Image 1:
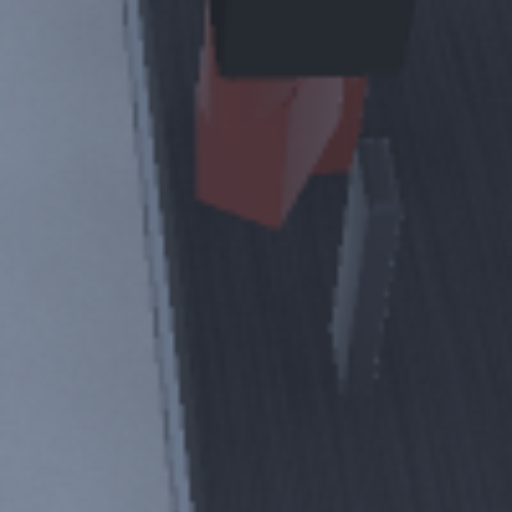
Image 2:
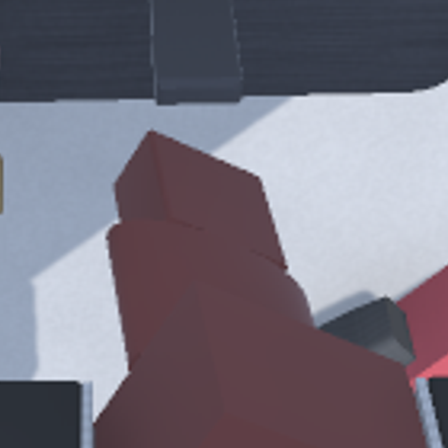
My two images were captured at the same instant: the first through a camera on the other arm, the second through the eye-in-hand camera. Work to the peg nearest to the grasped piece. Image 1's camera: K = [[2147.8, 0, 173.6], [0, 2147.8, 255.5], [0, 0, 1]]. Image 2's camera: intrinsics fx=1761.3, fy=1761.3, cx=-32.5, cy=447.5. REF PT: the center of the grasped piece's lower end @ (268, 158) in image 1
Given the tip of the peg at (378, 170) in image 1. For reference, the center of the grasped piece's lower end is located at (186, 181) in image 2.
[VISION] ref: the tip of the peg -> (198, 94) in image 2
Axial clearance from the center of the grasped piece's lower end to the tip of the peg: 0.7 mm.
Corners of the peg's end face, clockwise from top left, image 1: (362, 138), (383, 137), (396, 202), (374, 203)
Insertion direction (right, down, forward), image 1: [-0.03, 0.66, 0.75]
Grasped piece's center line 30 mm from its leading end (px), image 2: (239, 396)
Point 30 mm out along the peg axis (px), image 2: (217, 293)
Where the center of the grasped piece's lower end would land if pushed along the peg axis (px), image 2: (186, 177)
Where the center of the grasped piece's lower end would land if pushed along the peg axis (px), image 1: (268, 165)
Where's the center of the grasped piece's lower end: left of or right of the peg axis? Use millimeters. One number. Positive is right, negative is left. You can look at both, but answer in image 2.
-1.6
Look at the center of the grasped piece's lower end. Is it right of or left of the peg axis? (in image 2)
Left
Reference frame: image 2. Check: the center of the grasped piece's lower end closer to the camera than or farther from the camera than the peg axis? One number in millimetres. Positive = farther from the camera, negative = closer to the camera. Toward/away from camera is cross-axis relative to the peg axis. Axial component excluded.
7.9
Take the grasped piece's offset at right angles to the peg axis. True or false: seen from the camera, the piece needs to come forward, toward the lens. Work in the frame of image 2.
True
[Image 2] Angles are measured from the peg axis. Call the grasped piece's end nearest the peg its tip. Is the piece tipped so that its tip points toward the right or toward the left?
Its tip points toward the left.
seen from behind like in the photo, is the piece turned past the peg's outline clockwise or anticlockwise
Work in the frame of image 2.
clockwise
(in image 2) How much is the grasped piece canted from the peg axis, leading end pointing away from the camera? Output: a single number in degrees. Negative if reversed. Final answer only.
-2
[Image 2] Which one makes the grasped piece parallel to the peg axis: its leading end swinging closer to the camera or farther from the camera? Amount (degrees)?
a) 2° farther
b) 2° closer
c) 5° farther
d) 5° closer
a
